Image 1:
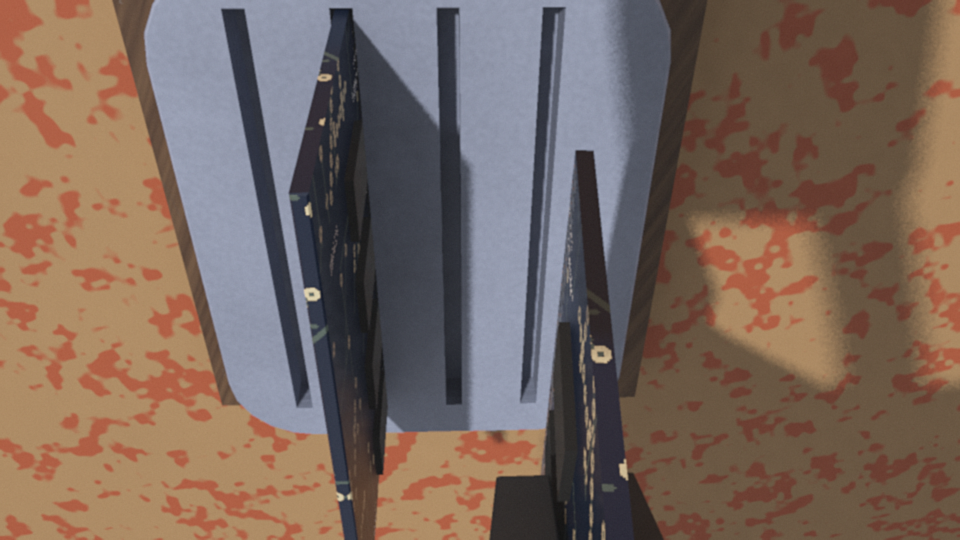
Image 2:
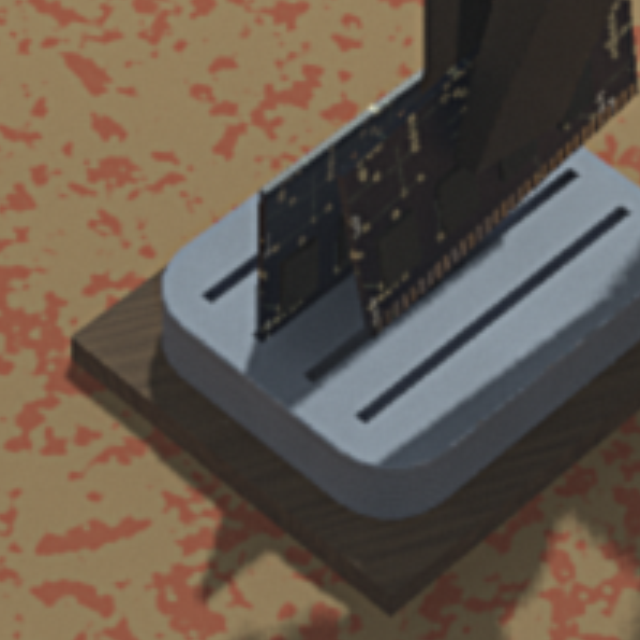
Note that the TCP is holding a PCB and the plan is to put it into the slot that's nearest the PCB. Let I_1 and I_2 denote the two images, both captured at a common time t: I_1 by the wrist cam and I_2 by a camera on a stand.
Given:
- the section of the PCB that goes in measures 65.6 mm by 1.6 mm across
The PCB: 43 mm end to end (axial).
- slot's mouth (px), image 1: (538, 240)
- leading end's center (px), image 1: (558, 372)
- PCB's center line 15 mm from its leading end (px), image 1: (563, 490)
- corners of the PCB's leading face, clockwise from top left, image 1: (574, 159), (592, 159), (548, 503), (537, 503)
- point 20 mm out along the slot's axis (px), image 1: (553, 340)
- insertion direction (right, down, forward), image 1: [-0.04, -0.63, 0.78]
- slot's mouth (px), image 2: (496, 311)
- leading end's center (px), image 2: (505, 212)
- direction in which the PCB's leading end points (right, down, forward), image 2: [0.09, 0.59, 0.80]
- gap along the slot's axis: 0.0254 m
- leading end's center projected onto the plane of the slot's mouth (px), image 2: (496, 311)
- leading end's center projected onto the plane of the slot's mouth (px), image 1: (538, 240)

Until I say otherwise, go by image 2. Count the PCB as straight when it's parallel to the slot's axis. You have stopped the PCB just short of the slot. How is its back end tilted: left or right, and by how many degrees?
Left, 8°

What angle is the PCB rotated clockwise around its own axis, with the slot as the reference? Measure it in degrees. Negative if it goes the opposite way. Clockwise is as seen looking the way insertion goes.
0

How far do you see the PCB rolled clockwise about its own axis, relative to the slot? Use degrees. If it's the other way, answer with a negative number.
0

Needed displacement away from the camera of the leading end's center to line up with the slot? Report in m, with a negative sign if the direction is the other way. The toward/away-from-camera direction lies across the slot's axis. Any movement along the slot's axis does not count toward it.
-0.0001

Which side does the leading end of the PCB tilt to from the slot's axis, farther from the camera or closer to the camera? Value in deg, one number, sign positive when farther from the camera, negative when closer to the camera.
4

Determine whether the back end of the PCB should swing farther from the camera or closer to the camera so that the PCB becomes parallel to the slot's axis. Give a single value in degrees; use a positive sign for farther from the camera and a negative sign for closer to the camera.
4

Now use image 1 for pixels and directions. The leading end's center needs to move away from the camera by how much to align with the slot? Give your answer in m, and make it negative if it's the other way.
0.0001
